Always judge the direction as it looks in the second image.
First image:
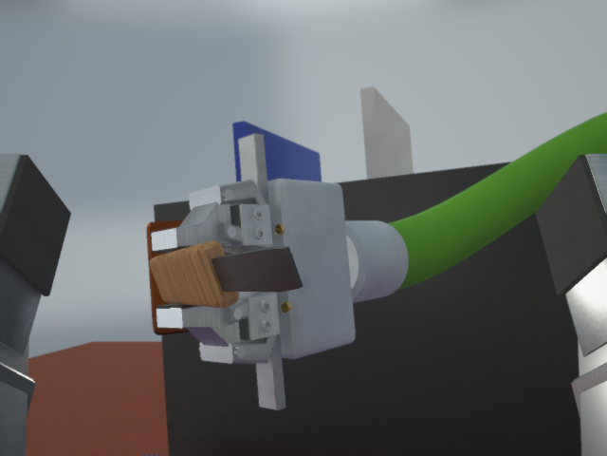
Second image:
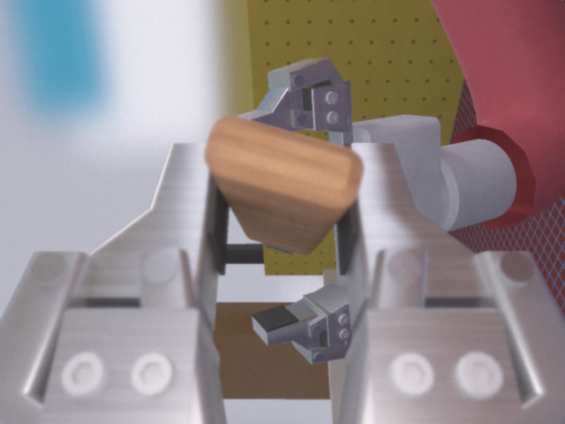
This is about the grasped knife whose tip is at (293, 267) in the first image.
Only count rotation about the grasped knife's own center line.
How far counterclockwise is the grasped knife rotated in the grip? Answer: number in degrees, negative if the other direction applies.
-16
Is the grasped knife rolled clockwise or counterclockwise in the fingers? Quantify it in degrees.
16 degrees clockwise
